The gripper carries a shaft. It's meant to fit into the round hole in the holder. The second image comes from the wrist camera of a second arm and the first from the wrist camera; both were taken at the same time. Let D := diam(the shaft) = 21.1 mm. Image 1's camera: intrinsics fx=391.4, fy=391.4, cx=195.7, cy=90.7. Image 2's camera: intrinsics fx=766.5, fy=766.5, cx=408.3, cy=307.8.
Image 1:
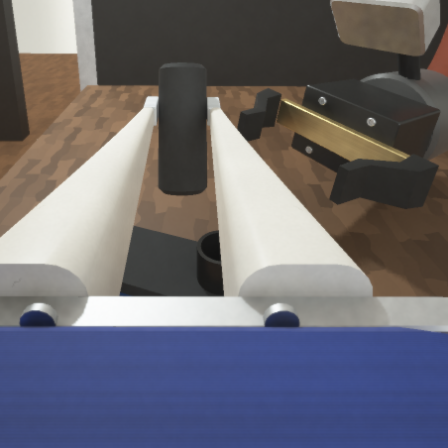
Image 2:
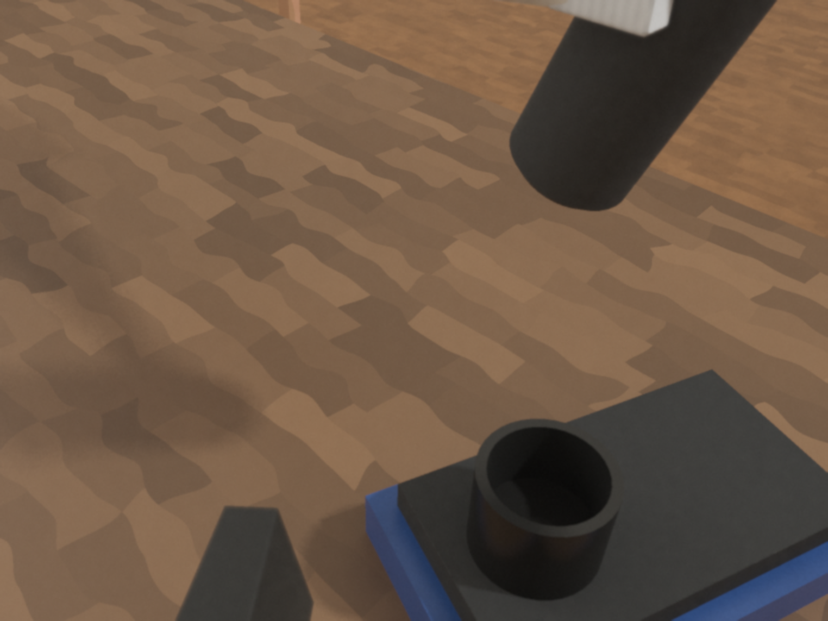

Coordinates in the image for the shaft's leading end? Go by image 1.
(182, 191)
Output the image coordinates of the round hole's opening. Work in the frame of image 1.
(221, 246)
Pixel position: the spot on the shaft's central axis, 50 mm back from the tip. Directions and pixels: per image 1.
(182, 76)
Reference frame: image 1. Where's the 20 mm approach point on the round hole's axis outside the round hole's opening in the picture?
(222, 212)
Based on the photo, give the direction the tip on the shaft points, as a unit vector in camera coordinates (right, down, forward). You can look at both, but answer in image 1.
[0.00, 1.00, -0.07]
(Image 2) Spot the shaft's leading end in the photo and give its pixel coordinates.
(564, 169)
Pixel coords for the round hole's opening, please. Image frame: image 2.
(548, 473)
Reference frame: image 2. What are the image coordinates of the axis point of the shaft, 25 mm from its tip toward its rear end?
(647, 42)
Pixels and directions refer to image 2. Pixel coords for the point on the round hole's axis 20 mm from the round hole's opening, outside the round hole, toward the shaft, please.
(567, 390)
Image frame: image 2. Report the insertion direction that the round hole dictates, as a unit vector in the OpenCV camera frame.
[-0.03, 0.78, 0.63]
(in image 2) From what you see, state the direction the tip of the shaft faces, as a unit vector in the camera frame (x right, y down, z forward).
[-0.30, 0.56, 0.78]
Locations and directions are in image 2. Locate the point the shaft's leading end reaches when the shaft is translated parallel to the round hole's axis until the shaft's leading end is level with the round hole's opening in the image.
(529, 365)
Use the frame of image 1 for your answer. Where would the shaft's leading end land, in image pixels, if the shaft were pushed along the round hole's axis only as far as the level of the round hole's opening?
(183, 273)
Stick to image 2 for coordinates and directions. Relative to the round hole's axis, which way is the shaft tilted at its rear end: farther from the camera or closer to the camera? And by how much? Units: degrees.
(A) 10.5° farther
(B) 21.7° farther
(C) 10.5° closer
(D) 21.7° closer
C
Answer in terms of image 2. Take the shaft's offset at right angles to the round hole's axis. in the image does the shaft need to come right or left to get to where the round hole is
right
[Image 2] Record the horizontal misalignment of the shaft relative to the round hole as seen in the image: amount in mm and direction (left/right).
7.3 mm left
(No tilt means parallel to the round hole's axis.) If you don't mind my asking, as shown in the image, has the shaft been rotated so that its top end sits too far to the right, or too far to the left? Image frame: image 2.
Its top end sits 19.0° too far to the right.
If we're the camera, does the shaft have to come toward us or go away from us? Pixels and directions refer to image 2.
toward us
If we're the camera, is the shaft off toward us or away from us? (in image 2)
away from us
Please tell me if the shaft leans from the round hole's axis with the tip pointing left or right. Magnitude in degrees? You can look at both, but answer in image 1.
right, 0.9°
